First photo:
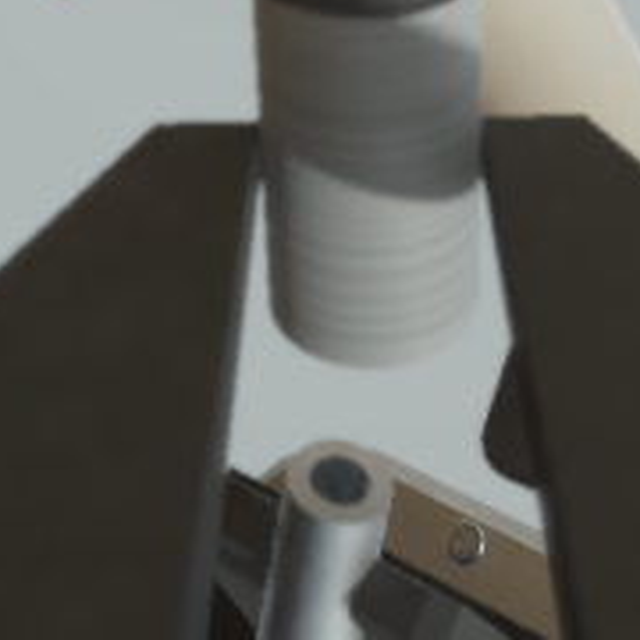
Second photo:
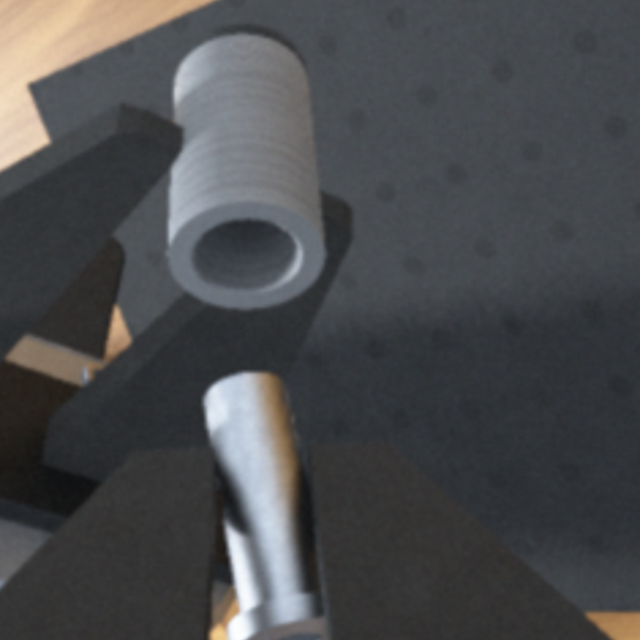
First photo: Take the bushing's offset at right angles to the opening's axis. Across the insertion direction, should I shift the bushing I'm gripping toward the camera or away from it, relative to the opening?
I should shift it away from the camera.

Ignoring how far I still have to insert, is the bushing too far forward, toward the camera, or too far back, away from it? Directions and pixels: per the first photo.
It's too far forward.

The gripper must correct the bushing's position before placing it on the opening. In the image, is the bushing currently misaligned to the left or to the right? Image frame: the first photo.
To the left

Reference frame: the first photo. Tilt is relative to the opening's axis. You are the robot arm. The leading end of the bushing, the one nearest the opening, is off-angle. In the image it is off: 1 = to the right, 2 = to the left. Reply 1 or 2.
1

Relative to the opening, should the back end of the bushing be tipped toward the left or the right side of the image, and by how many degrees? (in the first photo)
Toward the right side, 10 degrees
